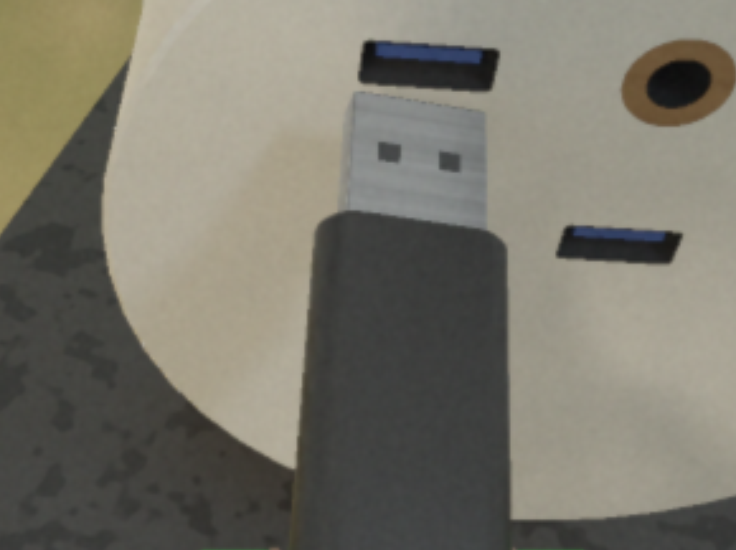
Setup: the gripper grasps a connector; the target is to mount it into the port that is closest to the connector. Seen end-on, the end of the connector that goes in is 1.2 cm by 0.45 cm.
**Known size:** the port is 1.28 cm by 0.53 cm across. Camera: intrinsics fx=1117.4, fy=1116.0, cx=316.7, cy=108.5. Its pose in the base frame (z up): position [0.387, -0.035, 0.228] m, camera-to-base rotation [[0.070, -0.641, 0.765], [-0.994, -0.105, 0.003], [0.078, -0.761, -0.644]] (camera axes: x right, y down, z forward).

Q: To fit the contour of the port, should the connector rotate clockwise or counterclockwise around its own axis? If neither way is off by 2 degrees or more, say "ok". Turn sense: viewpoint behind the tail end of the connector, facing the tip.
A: counterclockwise

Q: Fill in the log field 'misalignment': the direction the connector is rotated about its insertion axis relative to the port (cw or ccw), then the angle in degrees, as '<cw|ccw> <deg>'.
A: cw 7

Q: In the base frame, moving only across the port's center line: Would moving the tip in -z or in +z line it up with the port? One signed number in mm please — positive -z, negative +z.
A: -0.5

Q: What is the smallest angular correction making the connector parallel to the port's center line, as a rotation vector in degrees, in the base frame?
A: [-1, 20, 2]

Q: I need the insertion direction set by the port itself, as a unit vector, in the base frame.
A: [1.00, 0.06, 0.00]

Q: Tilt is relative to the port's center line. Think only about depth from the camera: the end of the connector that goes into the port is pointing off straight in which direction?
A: Toward the camera

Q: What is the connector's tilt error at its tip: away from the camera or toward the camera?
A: The tip is off by 19° toward the camera.

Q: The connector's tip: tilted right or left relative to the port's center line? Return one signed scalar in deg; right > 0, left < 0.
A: 6

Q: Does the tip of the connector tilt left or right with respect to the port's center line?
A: right

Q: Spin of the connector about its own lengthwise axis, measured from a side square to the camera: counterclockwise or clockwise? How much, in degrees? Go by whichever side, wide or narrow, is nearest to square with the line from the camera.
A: clockwise, 14 degrees

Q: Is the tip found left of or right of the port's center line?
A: left

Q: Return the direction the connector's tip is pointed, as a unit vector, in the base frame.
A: [0.94, 0.02, 0.34]
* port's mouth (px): (428, 66)
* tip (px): (414, 112)
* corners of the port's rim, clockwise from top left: (362, 39), (501, 48), (491, 93), (356, 84)
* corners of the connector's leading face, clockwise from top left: (354, 88), (487, 110), (471, 134), (343, 113)
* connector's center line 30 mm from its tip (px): (403, 455)
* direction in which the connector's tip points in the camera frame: [0.07, -0.86, 0.50]
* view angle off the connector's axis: 60 degrees
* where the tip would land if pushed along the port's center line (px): (411, 69)
